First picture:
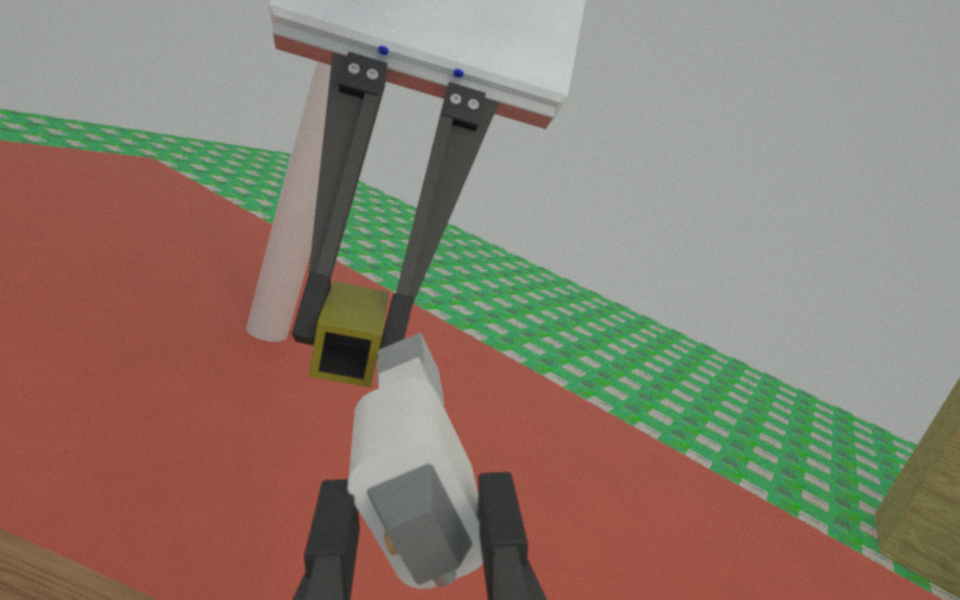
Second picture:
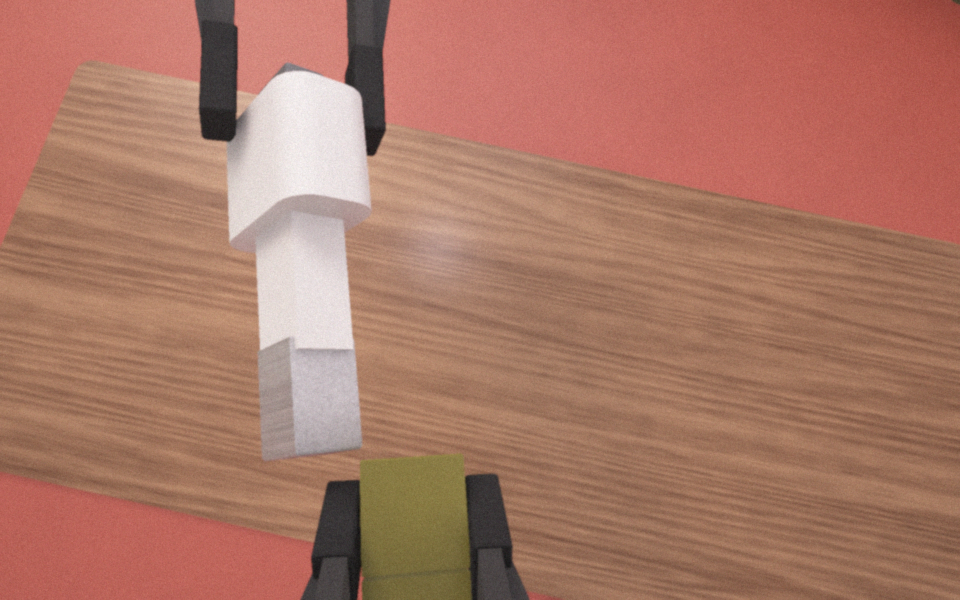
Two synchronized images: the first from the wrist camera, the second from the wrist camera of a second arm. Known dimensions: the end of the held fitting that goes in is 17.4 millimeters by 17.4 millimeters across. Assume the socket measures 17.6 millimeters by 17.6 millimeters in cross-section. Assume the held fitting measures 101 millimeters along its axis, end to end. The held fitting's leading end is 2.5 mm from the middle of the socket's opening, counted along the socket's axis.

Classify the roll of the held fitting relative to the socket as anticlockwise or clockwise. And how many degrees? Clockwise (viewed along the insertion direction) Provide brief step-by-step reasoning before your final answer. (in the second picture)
Across its tip, its midline runs from (280, 458) to (342, 452)
Matched to the socket, that would run from (277, 459) to (347, 450)
So it's rolled about 35° anticlockwise
So: 35° anticlockwise
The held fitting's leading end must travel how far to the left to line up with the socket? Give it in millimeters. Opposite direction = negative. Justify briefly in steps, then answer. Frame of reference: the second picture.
Tip at (312, 455), socket at (411, 460)
Gap along the axis ≈ 2.5 mm
Pushed straight in, it lands at (312, 465)
Its miss has a component of 99.1 px to the left
Scale that way ≈ 4.13 px/mm
Offset = 99.1 / 4.13 = 24.0 mm
So: -24.0
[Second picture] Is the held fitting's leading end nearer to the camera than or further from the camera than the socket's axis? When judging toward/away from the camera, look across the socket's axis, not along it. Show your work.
The second picture: tip at (312, 455), socket at (411, 460)
The first picture: tip at (408, 359), socket at (344, 355)
Let g be the gap along the axis, d the offset away from the second picture's camera, and s the offset to the right in the second picture
s ≈ -24.0 mm
In the second picture it looks 2.9 mm out along the axis: 1.0 g - 0.07 d - 0.01 s = 2.9
In the first picture it looks -4.5 mm out along the axis: 0.49 g + 0.87 d + 0.11 s = -4.5
Solving: g = 2.4 mm, d = -3.5 mm
So: nearer
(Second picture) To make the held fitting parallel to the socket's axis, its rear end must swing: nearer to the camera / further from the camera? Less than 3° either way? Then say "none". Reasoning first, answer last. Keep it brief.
Tip at (312, 455)
50 mm back along its center line: (300, 259)
If it were straight, that would be at (313, 262)
The difference has a component of 4.6 px nearer to the camera
At about 1.46 px/mm, that's 4.6 / 1.46 = 3.2 mm
Its rear end leans asin(3.2 / 50) = 4° that way, so its tip points further from the camera
So: further
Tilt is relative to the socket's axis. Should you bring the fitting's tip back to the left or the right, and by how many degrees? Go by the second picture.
The left, 4°
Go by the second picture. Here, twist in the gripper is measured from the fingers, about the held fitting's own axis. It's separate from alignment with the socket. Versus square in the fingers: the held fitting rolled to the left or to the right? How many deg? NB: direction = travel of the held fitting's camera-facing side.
22° right
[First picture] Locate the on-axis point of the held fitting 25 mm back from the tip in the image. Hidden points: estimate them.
(411, 390)
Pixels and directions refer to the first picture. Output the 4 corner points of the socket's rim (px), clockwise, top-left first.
(325, 331), (372, 340), (363, 379), (318, 371)
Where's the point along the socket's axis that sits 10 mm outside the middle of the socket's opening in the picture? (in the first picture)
(341, 368)
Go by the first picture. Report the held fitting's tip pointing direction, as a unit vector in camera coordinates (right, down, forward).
[-0.14, -0.34, 0.93]
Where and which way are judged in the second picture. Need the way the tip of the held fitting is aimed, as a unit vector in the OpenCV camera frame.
[0.12, 0.96, -0.24]
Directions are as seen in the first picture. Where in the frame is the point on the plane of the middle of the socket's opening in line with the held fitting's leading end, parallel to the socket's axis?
(408, 356)
